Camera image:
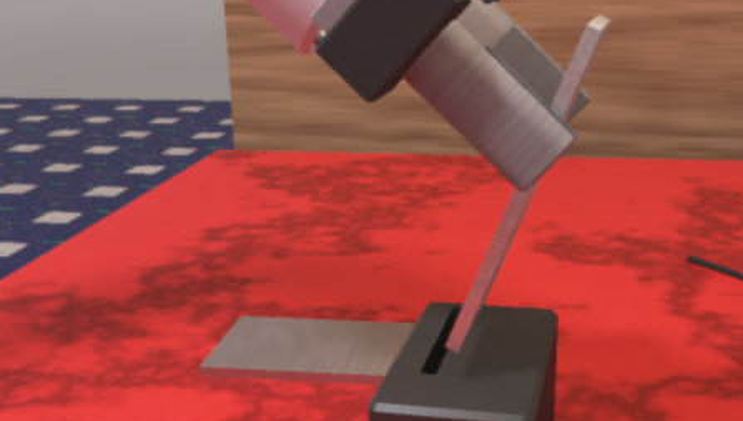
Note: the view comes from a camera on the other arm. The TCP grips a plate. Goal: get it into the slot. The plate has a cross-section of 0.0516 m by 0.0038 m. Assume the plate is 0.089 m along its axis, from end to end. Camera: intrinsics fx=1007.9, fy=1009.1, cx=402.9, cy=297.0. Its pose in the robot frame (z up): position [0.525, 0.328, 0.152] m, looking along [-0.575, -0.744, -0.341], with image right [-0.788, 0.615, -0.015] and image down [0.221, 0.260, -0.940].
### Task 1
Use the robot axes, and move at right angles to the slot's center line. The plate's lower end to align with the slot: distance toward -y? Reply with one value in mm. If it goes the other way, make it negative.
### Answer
9
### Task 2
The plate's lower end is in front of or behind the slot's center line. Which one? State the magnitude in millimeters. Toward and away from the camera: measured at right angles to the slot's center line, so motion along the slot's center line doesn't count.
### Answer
6 mm in front
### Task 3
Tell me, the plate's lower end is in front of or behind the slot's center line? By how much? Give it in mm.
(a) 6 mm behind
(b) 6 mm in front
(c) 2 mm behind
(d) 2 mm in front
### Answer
b
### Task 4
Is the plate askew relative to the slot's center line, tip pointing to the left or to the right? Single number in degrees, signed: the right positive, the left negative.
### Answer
-22
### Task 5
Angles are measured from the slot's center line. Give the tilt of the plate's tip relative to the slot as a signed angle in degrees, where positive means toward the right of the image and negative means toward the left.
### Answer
-22°
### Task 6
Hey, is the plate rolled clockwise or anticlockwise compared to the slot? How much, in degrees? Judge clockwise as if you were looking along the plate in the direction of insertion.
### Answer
1 deg clockwise
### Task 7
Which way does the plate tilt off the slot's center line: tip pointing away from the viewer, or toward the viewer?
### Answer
away
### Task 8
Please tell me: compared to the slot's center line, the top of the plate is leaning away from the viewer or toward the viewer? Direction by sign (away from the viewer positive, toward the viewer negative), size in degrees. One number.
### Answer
-2
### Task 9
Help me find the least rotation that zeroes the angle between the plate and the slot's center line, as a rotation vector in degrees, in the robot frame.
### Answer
[16, 15, 0]
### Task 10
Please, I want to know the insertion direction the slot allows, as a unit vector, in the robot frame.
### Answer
[0.00, 0.00, -1.00]
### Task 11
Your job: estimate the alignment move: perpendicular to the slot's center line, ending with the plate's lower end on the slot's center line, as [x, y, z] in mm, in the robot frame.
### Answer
[1.4, -8.5, 0.0]
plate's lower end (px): (468, 318)
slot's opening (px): (445, 338)
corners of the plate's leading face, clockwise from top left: (477, 289), (488, 294), (457, 353), (444, 347)
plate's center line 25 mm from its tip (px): (502, 242)
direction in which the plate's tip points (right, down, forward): [-0.36, 0.86, 0.37]
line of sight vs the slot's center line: 68 deg
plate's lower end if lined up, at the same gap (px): (445, 312)
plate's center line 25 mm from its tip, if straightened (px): (468, 235)
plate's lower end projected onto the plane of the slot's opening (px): (468, 345)
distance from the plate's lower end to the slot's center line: 9 mm
